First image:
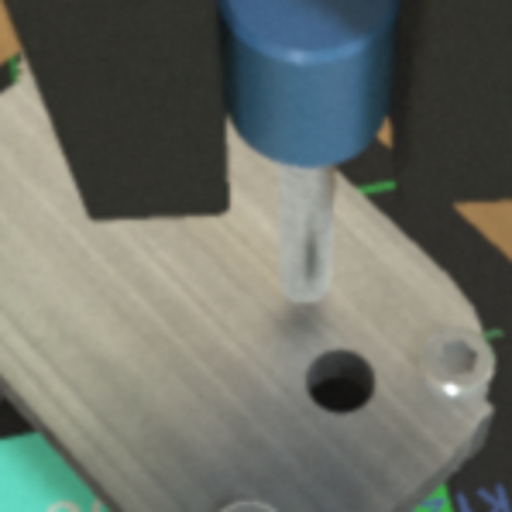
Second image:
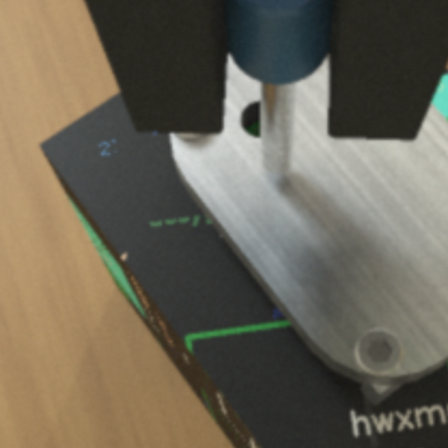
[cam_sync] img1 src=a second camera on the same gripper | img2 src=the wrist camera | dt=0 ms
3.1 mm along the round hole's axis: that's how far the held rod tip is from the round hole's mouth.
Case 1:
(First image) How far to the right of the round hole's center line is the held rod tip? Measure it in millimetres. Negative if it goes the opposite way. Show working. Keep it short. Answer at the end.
Tip at (305, 282), round hole at (340, 381)
Gap along the axis ≈ 3.1 mm
Pushed straight in, it lands at (304, 299)
Its miss has a component of 41.4 px to the left
Scale that way ≈ 12.04 px/mm
Offset = 41.4 / 12.04 = 3.4 mm
Answer: -3.4
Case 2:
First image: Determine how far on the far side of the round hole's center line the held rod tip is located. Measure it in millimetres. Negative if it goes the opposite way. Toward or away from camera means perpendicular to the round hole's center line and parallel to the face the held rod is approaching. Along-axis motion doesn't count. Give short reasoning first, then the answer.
The first image: tip at (305, 282), round hole at (340, 381)
The second image: tip at (277, 161), round hole at (260, 119)
Let g be the gap along the axis, d the offset away from the first image's camera, and s the offset to the right in the first image
s ≈ -3.4 mm
In the first image it looks 7.8 mm out along the axis: 0.41 g + 0.91 d + 0.03 s = 7.8
In the second image it looks -5.7 mm out along the axis: 0.44 g - 0.88 d + 0.19 s = -5.7
Solving: g = 3.1 mm, d = 7.3 mm
Answer: 7.3
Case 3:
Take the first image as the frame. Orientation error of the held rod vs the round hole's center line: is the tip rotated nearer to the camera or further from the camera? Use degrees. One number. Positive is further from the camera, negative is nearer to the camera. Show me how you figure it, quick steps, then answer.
If it were straight, the held rod would be seen about 28° from end-on
It's seen about 25° from end-on
Its top leans 28 - 25 = 3° nearer to the camera, so its tip points further from the camera
Answer: 3
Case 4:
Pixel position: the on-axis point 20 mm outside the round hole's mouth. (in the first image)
(351, 265)
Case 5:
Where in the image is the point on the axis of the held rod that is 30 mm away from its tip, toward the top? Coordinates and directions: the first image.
(307, 87)
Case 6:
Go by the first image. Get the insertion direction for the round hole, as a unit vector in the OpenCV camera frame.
[-0.02, 0.45, 0.90]
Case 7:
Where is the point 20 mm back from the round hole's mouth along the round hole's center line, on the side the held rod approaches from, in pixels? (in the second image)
(256, 45)
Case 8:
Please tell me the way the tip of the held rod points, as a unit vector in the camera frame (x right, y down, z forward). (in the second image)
[0.00, 0.41, 0.91]
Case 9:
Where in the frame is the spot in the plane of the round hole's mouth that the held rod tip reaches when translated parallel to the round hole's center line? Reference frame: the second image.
(277, 170)
